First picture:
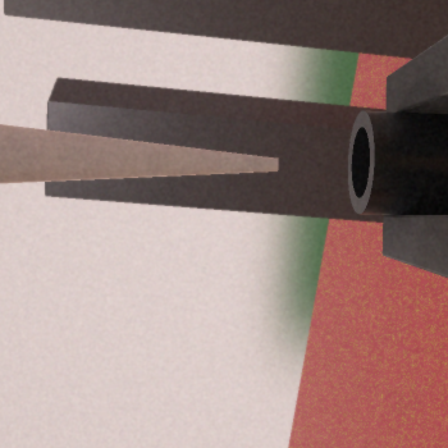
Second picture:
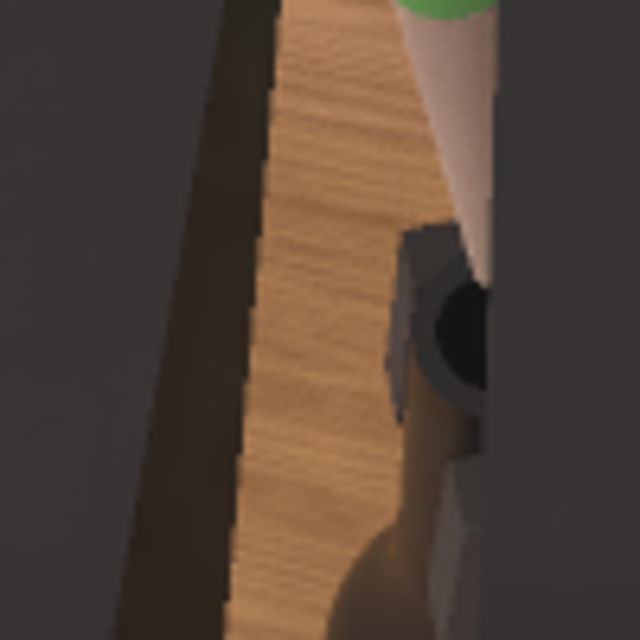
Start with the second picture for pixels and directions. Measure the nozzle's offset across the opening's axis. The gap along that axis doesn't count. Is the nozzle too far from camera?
No
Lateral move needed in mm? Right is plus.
1.0 mm
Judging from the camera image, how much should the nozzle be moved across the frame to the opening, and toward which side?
1.0 mm toward the right
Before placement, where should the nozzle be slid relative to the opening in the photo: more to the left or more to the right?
It should be slid more to the right.
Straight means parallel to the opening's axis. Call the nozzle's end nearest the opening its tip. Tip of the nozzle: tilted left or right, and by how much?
Right by 6.4°
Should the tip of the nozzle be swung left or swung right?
It should be swung left.
